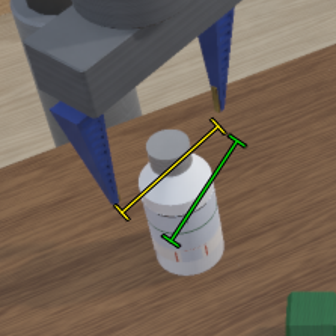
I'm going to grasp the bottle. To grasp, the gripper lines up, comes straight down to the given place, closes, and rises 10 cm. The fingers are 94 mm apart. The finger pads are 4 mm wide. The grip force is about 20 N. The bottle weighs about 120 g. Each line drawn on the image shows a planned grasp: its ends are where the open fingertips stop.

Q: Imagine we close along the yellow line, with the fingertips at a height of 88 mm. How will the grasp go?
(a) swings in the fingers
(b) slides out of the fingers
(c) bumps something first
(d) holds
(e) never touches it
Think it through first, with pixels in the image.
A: Open fingertips: [121, 212] and [218, 126]
Way in: clear.
The fingers overlap it by 19 mm from their tips.
Width at the pads: 28 mm
Once gripped, the pads press on it about 20° from head-on.
Weight: about 120 g
Center of mass: [181, 206], 2 mm horizontally from the middle of where it's gripped
The pads can hold that.
Answer: d
